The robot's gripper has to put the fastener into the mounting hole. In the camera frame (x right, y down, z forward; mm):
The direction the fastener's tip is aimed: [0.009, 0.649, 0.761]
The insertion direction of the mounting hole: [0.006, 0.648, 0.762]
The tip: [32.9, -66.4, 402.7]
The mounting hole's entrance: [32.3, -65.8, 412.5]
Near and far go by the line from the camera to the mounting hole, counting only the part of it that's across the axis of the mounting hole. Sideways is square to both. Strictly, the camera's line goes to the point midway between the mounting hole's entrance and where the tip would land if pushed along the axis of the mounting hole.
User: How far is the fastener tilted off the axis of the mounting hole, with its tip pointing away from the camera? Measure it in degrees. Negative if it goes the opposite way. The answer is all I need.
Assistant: 0
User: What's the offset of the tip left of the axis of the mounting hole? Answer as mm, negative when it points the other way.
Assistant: -1.2
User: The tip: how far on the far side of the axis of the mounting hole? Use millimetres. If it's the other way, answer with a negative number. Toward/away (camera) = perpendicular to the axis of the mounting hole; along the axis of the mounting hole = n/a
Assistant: -5.8
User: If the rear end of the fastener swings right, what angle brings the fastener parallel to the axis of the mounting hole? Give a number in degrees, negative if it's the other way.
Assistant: 0
